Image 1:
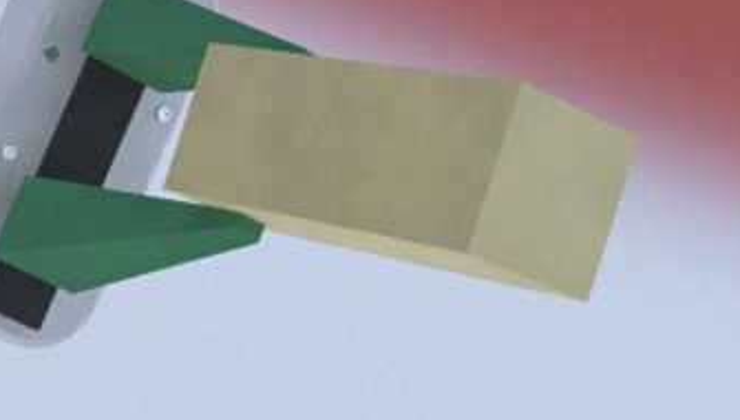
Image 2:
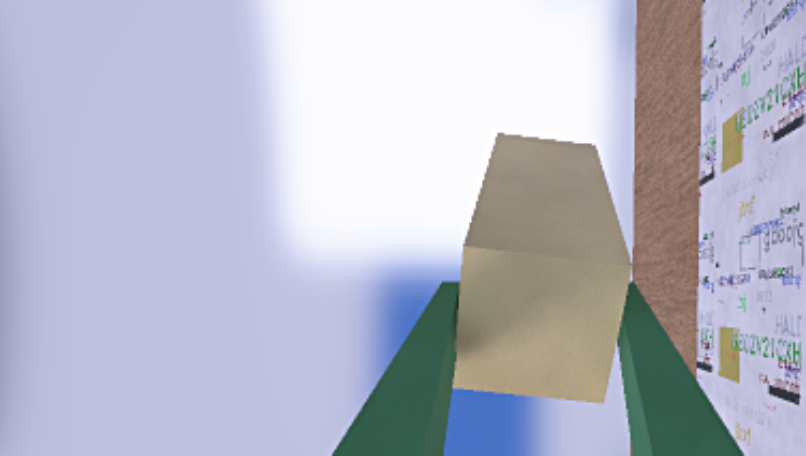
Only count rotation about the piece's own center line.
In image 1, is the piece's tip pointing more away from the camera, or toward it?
Toward
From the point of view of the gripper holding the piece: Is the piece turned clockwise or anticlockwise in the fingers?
Clockwise
